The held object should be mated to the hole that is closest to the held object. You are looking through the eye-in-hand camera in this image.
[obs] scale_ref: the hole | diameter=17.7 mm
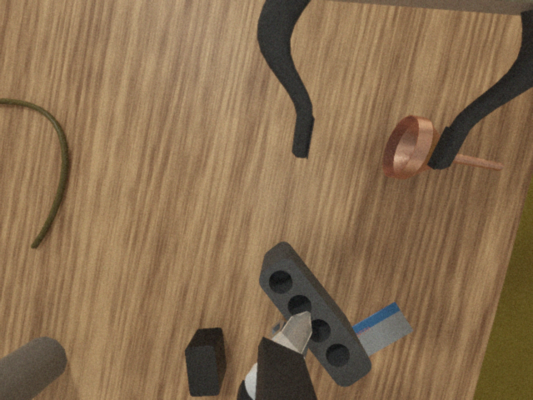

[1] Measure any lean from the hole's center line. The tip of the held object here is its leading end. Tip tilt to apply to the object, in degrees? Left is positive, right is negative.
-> +28°

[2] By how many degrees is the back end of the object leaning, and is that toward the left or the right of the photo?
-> 28°, toward the left.

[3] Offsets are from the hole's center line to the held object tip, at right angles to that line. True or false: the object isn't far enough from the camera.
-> False

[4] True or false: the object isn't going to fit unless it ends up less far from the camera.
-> True

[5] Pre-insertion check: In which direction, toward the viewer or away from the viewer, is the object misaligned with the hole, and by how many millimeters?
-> Away from the viewer, 3.5 mm

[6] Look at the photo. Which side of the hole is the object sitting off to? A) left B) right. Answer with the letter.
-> B
